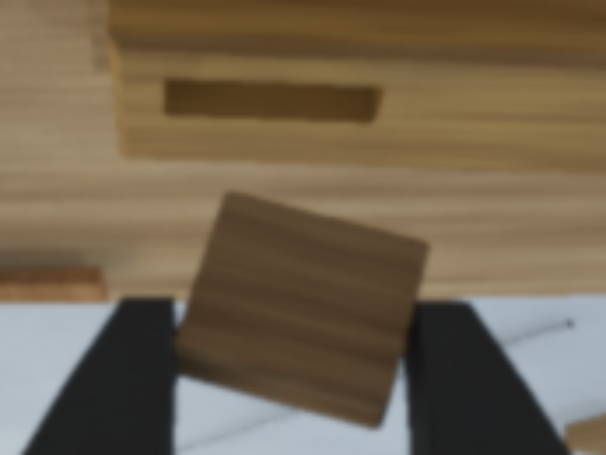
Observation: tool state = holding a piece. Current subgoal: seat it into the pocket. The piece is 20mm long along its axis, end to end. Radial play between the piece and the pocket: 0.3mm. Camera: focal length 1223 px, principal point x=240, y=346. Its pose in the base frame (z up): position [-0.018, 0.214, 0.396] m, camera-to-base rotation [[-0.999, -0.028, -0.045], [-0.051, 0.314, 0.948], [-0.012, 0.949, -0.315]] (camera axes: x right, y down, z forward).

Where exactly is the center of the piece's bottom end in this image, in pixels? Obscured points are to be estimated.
x=325, y=229

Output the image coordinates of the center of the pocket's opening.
x=271, y=101

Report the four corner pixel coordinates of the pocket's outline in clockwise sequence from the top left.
x=162, y=78, x=386, y=86, x=374, y=124, x=162, y=116

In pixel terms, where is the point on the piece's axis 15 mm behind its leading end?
x=290, y=347

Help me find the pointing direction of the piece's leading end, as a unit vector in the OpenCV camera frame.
[0.28, -0.87, 0.41]

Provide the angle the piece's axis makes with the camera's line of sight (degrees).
60

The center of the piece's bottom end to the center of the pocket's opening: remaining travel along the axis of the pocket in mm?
12.2 mm

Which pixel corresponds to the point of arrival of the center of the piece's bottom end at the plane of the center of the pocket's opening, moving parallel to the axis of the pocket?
x=324, y=132

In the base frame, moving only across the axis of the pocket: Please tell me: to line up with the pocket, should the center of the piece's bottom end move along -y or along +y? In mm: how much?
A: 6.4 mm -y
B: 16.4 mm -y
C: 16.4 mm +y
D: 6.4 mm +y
A

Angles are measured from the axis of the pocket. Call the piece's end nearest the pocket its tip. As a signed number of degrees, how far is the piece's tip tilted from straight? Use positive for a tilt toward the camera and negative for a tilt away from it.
-7°

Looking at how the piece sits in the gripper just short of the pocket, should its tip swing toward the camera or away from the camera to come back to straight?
Its tip should swing 7° toward the camera.

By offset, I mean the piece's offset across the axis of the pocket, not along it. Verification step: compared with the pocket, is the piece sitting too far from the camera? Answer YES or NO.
YES

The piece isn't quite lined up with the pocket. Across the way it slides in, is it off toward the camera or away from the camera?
away

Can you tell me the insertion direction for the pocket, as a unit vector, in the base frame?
[0.00, 0.00, -1.00]

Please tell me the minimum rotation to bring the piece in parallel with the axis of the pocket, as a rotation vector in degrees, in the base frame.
[-6, -16, 0]

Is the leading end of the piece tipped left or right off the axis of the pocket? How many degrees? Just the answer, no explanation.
15° right

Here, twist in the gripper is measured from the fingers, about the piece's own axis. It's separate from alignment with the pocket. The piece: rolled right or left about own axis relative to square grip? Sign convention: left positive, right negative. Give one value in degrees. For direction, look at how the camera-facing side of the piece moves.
-1
